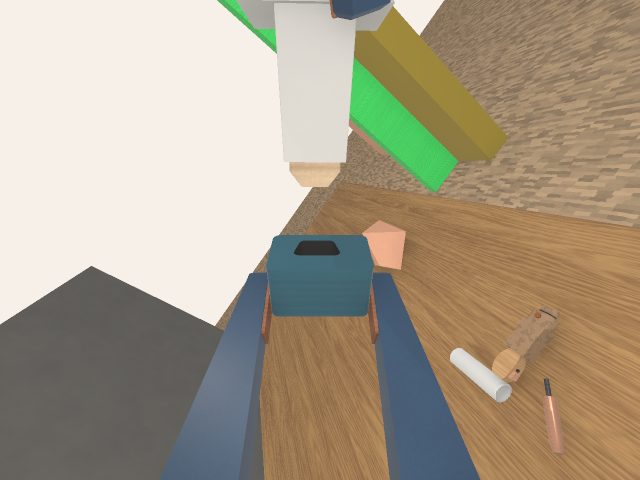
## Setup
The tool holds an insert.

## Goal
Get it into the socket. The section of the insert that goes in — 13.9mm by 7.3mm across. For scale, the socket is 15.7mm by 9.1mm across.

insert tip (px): (314, 185)
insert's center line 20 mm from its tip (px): (315, 109)

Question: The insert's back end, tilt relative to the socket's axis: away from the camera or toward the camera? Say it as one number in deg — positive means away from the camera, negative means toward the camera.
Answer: +11.4

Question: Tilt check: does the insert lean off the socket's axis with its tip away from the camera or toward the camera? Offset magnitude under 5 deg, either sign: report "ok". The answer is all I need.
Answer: toward
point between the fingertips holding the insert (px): (312, 5)

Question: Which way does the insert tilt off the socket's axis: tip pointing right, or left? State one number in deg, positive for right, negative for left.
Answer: -0.8

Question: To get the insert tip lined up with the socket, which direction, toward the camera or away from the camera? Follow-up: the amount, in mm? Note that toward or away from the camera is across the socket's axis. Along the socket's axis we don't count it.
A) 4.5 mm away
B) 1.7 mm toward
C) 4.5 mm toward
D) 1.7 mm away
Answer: A

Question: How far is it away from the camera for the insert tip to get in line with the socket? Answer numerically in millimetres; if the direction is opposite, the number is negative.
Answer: +4.5
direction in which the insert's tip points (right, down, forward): [-0.01, 0.93, 0.37]
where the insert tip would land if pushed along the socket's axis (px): (315, 255)
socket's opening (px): (317, 247)

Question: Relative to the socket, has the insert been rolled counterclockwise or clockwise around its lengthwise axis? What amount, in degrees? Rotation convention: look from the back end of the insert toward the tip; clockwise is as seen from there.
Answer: 0.7 deg counterclockwise
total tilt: 11.4 deg
